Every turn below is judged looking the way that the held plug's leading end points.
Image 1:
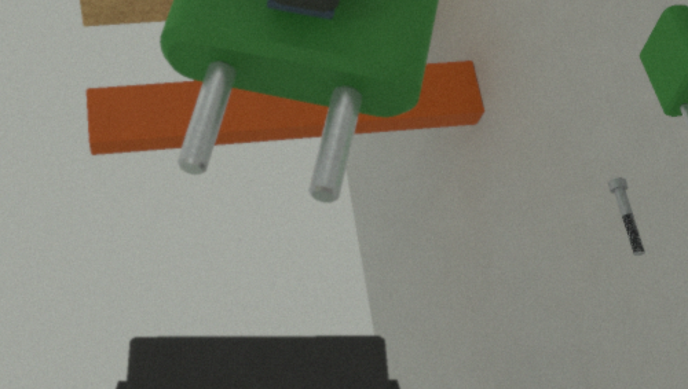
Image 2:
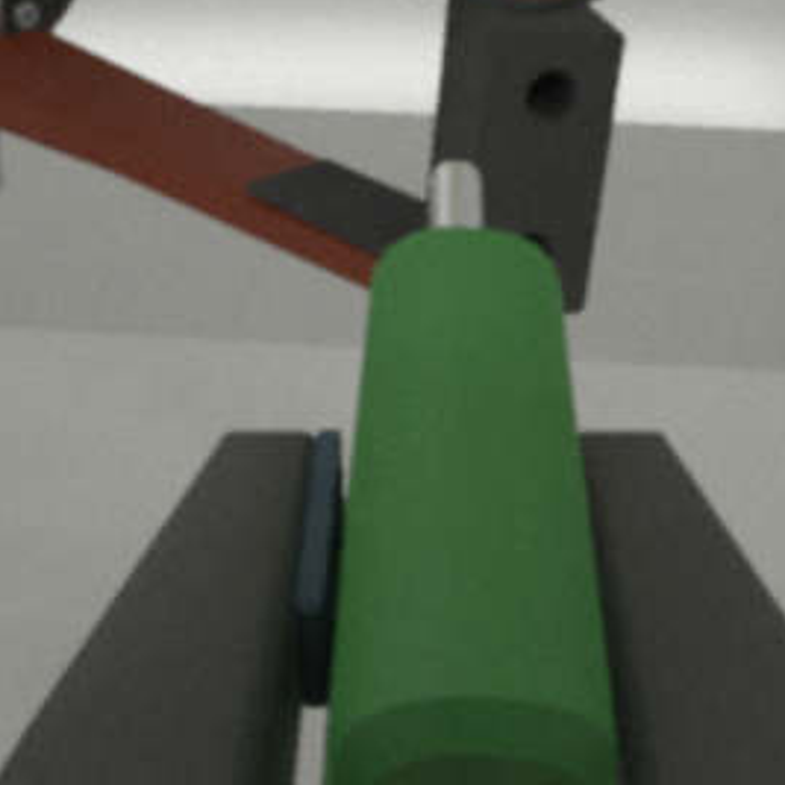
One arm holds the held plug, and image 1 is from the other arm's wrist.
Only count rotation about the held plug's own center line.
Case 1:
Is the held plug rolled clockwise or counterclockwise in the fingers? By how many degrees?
7° clockwise
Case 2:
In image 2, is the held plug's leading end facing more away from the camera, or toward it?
Away
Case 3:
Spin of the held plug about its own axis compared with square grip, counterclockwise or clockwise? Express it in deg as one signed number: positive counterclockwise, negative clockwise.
-7
